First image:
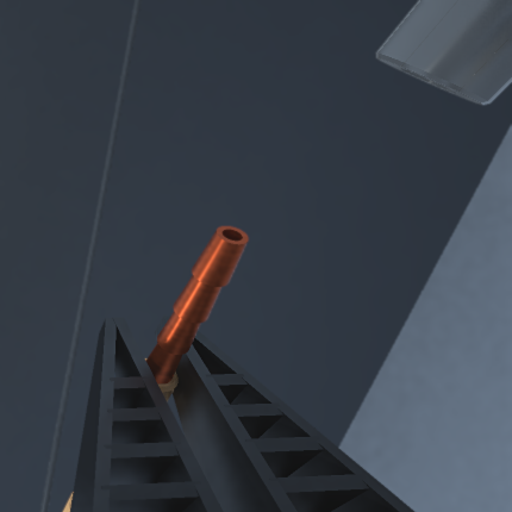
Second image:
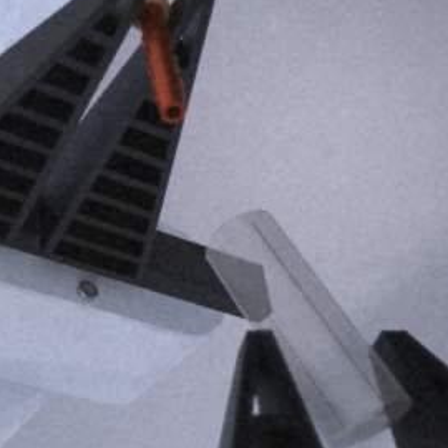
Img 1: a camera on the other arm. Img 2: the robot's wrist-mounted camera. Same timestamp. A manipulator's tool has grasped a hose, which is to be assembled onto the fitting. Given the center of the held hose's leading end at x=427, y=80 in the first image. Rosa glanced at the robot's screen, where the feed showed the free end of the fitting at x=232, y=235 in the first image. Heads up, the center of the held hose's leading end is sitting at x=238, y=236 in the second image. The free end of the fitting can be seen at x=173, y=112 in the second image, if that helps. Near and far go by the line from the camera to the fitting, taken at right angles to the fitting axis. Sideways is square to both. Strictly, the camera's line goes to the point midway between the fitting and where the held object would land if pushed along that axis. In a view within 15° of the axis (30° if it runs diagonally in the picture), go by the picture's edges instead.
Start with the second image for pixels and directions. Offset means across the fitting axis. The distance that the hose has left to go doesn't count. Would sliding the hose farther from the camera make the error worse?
Yes
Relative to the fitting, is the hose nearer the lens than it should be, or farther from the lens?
Farther
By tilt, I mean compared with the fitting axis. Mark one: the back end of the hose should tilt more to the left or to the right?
left
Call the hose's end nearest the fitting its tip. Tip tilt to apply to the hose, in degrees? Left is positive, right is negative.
-16°
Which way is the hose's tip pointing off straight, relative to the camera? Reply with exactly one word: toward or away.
toward
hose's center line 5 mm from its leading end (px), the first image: x=481, y=20
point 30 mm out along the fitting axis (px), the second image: x=212, y=273
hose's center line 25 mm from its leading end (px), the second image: x=349, y=395
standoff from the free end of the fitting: 18.7 mm
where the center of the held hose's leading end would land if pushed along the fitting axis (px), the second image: x=212, y=144
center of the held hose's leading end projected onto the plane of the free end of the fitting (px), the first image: x=311, y=247
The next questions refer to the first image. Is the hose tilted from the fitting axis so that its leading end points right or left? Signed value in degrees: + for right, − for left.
-10
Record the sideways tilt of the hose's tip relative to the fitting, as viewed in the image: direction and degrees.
Left, 10°
